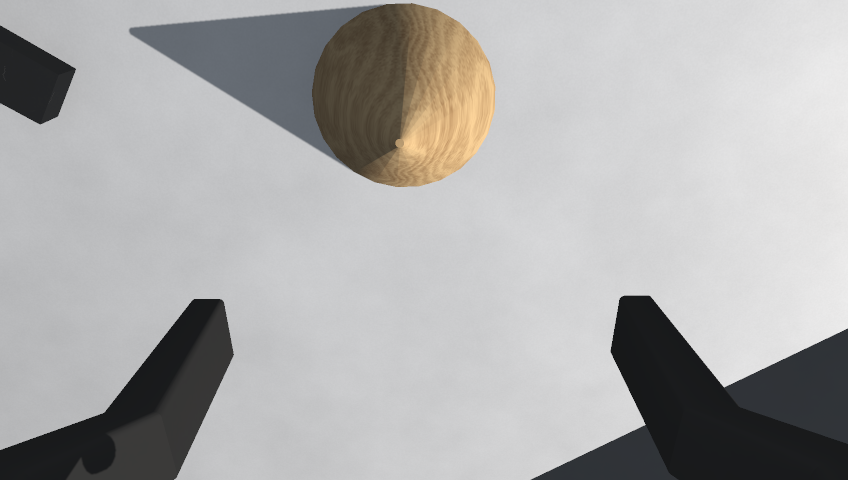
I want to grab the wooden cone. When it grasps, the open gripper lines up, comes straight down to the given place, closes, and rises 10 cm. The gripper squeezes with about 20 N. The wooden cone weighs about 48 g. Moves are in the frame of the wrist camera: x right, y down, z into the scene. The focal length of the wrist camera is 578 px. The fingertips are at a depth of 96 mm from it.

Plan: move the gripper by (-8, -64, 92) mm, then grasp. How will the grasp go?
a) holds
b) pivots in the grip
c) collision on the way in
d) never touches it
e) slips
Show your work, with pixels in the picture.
Open fingertips: (298, 87) and (495, 85)
Their height above the table: 40 mm
Way in: clear.
The fingers overlap it by 5 mm from their tips.
They meet a corner or a slope.
That's too steep for friction to hold.
Answer: e
